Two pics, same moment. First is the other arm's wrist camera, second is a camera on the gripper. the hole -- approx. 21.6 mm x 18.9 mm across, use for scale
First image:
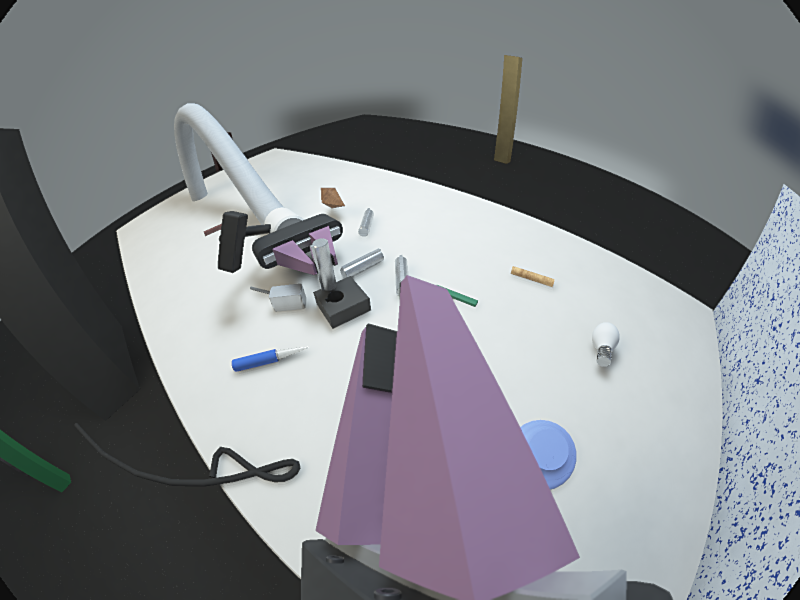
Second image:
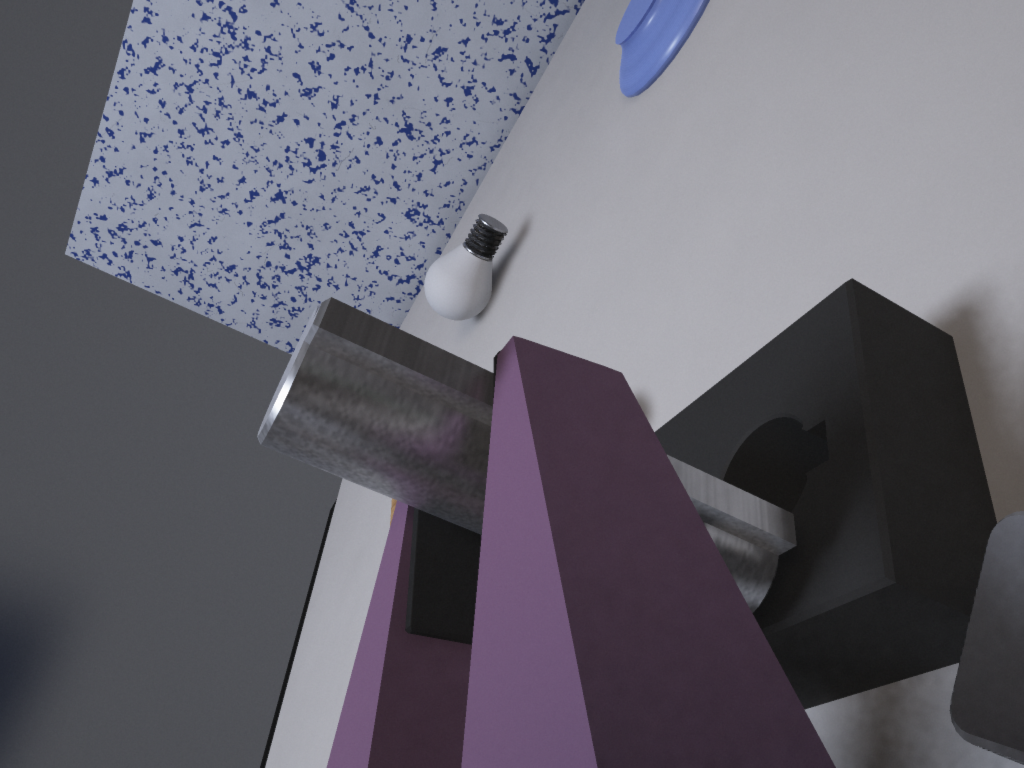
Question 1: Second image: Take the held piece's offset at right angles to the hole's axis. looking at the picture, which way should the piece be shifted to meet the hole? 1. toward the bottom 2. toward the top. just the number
2

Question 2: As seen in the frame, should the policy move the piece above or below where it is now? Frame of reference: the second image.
Above

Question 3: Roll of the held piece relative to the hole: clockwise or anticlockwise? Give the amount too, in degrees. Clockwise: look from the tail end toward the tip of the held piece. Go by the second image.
anticlockwise, 2°

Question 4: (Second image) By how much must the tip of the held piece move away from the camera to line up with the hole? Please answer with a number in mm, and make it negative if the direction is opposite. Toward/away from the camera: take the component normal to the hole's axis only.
9.5

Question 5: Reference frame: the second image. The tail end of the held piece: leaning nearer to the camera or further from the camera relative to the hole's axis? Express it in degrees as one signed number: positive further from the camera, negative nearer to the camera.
0
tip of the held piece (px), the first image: (329, 286)
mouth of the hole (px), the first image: (335, 296)
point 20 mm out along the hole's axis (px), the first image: (332, 283)
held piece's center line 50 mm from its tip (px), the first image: (321, 251)
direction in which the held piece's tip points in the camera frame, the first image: [0.02, 0.71, 0.70]
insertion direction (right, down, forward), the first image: [0.02, 0.71, 0.70]
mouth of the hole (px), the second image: (760, 477)
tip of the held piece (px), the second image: (737, 567)
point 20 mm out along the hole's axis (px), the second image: (642, 421)
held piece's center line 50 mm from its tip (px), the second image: (379, 410)
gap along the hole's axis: 4.0 mm
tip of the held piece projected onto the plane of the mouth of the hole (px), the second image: (762, 577)
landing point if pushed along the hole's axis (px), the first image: (330, 288)
